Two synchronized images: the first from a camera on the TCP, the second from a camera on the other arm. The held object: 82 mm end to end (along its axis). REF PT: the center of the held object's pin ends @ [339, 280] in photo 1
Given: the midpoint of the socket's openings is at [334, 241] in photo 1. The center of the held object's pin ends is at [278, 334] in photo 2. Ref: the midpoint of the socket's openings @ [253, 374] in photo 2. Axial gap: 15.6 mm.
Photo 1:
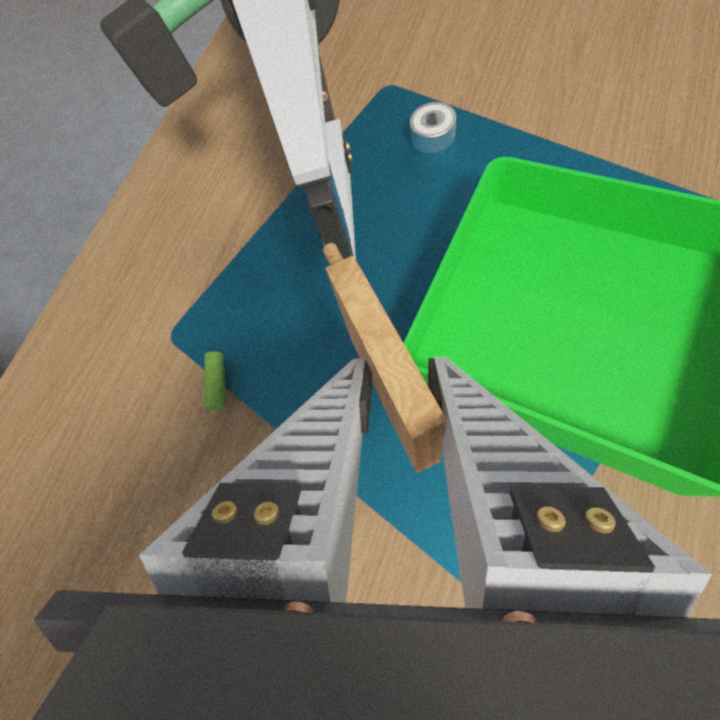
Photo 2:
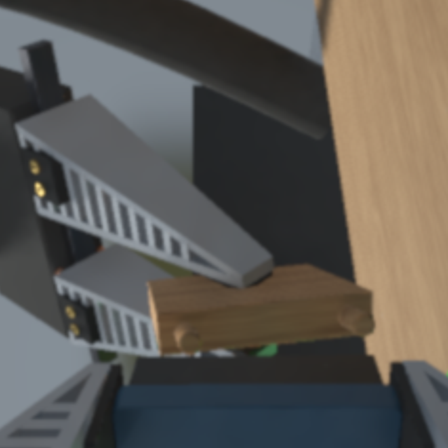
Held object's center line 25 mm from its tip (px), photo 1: [362, 323]
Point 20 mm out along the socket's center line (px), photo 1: [343, 282]
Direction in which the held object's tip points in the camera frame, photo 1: [-0.39, -0.80, 0.46]
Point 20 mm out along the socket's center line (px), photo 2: [253, 334]
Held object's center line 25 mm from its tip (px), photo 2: [258, 316]
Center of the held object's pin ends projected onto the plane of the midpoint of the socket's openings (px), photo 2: [280, 366]
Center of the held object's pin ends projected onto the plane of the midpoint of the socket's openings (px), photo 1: [333, 249]
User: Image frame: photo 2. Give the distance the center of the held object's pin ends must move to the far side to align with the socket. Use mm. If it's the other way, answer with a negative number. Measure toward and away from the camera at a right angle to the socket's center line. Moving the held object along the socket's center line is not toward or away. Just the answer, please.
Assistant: 1.7
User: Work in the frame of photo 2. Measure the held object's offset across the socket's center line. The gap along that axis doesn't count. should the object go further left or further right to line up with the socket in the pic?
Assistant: further left
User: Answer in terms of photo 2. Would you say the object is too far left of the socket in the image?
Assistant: No
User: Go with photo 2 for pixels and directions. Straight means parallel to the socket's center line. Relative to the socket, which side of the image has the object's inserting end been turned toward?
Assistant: Right
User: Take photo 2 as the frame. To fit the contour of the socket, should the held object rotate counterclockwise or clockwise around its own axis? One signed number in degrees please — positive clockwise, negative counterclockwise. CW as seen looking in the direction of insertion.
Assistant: -2.5
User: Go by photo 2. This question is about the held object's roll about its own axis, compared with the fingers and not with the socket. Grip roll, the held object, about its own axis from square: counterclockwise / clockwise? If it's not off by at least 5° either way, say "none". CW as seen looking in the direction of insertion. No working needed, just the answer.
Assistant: none
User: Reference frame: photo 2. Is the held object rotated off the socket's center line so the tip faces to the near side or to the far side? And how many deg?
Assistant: 13.2° to the near side
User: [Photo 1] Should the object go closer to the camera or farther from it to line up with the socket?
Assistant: Closer
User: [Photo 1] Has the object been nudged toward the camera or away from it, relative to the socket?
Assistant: Away from it
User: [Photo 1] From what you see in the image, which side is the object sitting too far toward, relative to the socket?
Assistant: The left
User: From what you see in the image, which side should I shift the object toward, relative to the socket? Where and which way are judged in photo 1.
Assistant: The right
